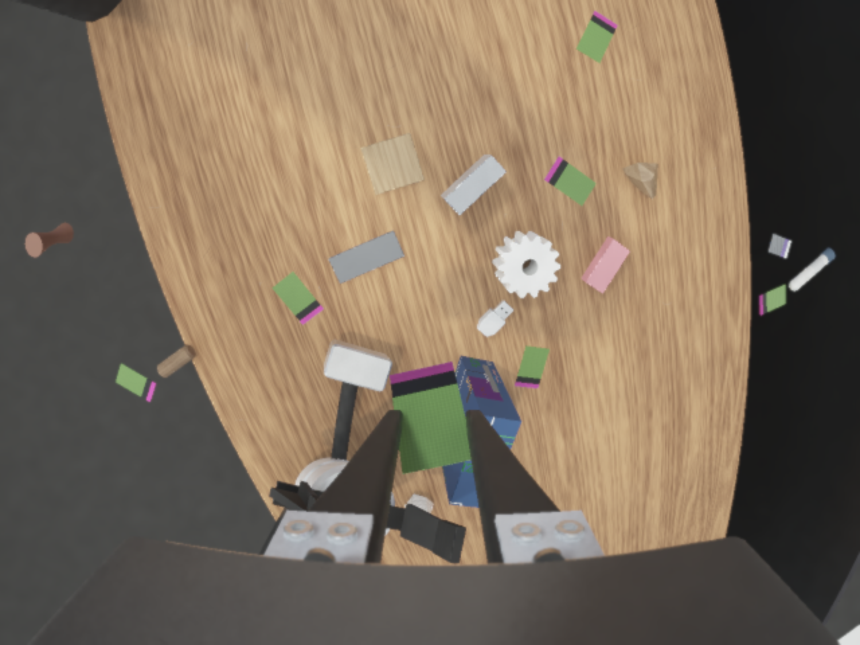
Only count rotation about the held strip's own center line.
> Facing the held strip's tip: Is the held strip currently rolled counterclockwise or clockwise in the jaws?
Clockwise

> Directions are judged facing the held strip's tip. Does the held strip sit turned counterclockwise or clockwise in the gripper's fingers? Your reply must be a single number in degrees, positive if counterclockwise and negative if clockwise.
-9
